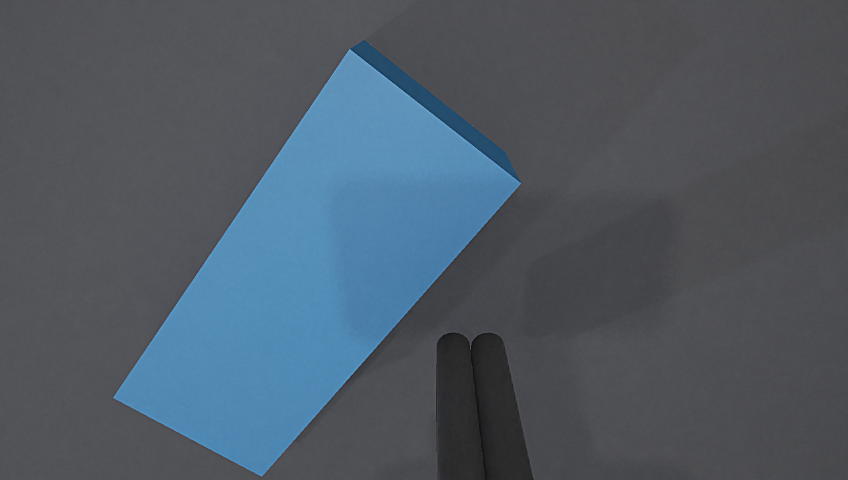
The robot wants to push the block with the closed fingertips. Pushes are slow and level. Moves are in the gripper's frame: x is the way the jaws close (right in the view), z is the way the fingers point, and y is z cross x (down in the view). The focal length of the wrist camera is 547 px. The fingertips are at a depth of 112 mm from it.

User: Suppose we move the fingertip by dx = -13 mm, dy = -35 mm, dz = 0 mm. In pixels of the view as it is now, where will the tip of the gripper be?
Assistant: (405, 211)

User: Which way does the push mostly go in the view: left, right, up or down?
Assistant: up

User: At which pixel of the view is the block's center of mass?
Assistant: (308, 275)

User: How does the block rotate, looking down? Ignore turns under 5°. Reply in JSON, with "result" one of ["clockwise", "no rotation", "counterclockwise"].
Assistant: {"result": "counterclockwise"}
